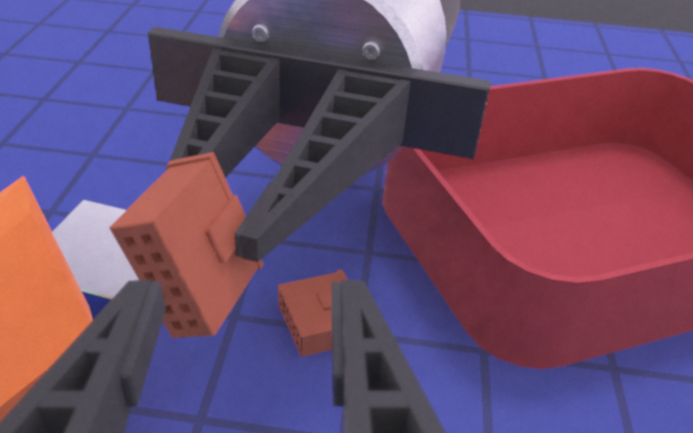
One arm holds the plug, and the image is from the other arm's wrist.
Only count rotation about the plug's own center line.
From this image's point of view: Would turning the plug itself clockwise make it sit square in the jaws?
yes

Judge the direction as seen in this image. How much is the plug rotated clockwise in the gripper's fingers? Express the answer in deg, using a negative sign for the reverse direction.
-22

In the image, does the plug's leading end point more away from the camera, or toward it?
toward

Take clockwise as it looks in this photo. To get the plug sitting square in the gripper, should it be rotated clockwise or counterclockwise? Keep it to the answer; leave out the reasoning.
clockwise
